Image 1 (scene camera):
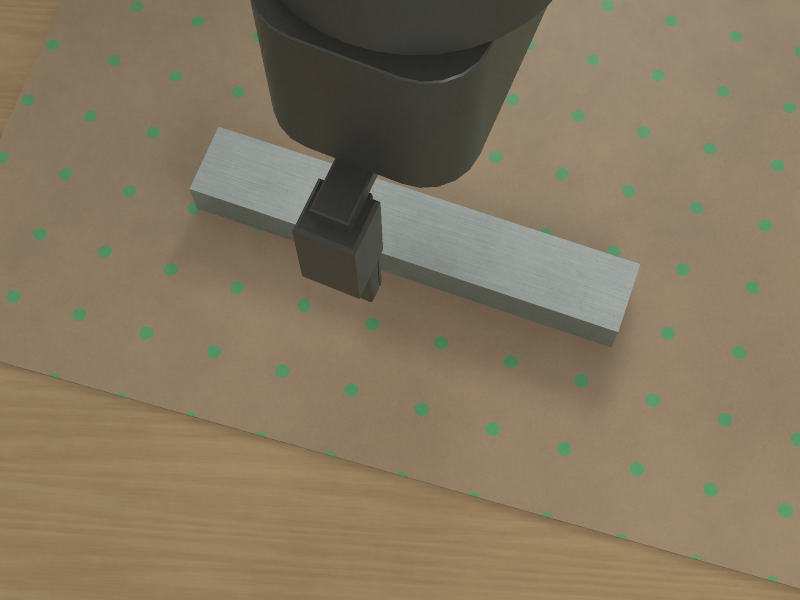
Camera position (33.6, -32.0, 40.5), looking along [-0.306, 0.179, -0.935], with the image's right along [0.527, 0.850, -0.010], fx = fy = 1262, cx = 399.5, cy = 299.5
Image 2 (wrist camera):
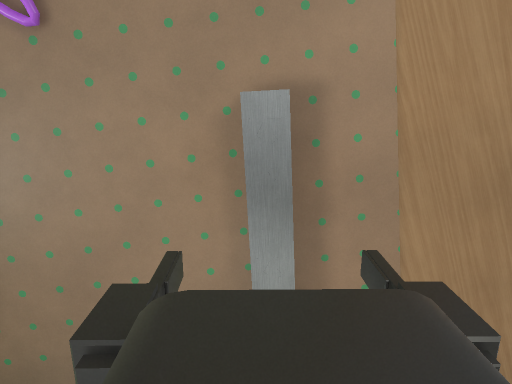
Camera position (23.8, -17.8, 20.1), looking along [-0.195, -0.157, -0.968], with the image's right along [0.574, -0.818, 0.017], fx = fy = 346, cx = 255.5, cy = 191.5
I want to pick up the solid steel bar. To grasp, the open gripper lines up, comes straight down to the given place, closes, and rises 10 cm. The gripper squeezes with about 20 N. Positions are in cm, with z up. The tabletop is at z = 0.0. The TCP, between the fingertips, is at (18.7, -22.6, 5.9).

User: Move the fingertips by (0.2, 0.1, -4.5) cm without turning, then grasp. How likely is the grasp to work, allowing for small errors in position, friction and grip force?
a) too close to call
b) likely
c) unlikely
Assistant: a
